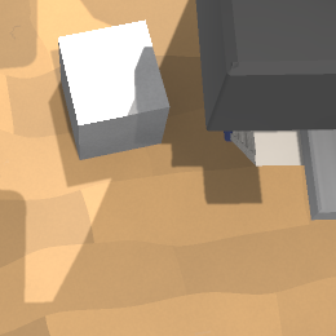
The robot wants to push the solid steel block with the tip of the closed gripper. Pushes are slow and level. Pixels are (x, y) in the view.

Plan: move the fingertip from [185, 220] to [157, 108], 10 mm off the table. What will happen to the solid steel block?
It slides, and turns counterclockwise by about 35° (seen from above).

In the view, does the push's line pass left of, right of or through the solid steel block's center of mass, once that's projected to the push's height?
Right of it

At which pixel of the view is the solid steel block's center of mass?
[111, 92]

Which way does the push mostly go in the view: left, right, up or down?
up
